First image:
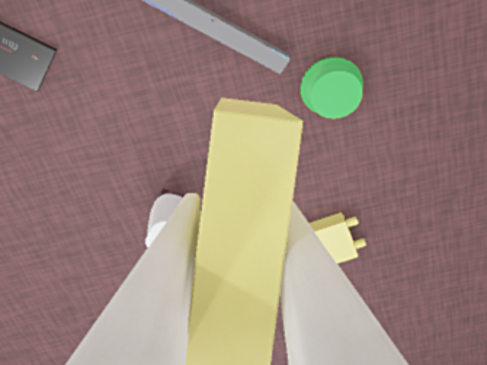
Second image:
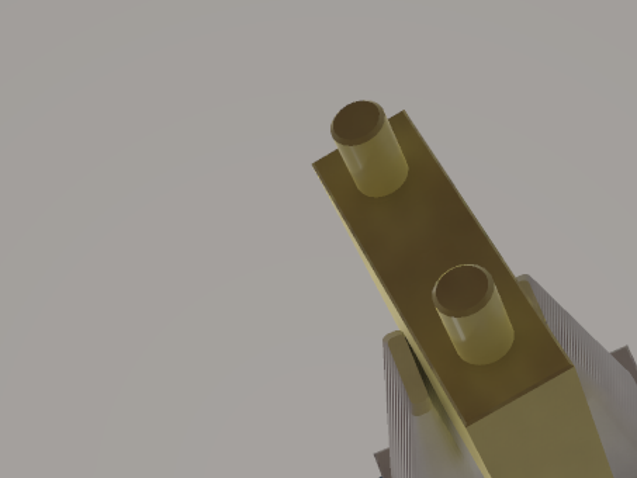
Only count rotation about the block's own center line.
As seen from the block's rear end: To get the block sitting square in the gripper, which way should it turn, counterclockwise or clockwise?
Counterclockwise
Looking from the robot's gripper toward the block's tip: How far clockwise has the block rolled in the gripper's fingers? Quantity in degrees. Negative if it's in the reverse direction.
7
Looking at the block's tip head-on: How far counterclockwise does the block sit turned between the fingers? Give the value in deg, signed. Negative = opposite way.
7
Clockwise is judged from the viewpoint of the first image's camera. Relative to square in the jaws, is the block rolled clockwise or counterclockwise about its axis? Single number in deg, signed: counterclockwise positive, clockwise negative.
-7
